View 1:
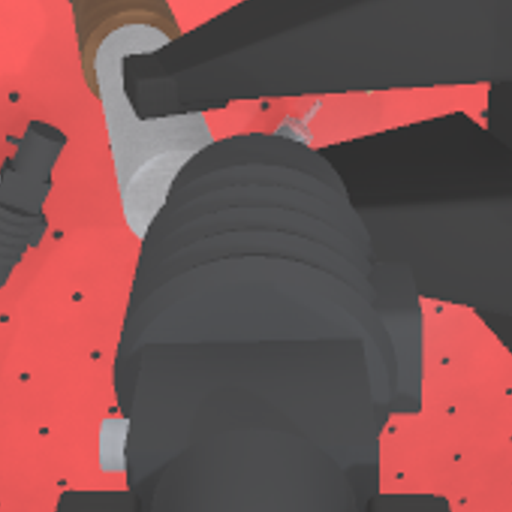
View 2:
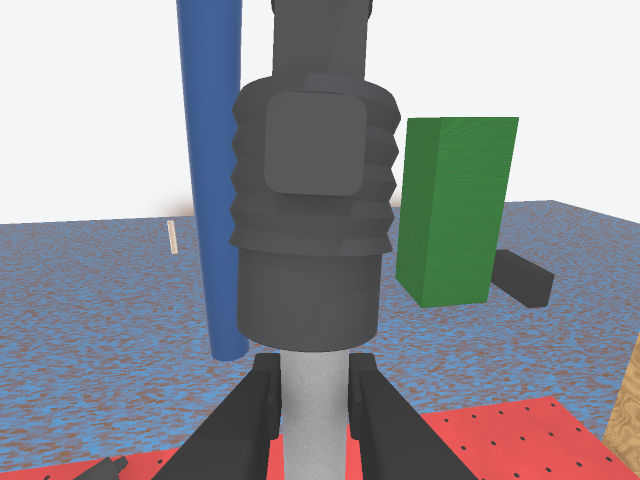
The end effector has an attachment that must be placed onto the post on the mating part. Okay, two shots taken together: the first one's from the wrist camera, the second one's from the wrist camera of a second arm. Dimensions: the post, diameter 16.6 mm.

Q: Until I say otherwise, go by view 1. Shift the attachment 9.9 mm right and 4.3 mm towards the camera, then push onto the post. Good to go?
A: No. That move goes the wrong way. Tilt the attachment's rear end 11° right and 6° away from the camera, pivoting on its leading end. Shift the attachment 9.9 mm left and 4.3 mm towards the camera. Then slide it straight on.
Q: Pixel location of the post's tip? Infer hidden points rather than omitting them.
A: (178, 200)
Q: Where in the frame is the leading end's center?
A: (257, 219)
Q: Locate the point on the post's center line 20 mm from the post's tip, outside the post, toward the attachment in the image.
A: (200, 270)
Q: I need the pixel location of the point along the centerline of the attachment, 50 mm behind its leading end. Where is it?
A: (254, 442)
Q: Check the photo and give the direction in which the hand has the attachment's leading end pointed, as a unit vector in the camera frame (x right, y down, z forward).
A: [0.01, -0.36, 0.93]
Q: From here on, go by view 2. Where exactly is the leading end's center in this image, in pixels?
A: (307, 323)
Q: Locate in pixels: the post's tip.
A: (314, 320)
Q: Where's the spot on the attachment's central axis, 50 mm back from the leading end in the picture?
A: (319, 64)
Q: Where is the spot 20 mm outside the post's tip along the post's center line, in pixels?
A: (314, 238)
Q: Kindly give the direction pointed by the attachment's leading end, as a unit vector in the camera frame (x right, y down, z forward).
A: [-0.05, 1.00, 0.07]
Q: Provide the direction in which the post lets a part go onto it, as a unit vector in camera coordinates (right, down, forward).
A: [0.00, 0.96, 0.28]
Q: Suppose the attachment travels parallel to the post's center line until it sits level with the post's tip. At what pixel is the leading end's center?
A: (307, 348)
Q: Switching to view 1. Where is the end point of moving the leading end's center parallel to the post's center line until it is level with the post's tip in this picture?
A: (249, 200)
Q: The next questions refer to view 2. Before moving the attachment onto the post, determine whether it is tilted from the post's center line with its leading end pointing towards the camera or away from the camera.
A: towards
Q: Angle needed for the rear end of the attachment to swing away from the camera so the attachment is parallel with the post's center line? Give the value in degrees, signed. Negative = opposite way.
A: -12
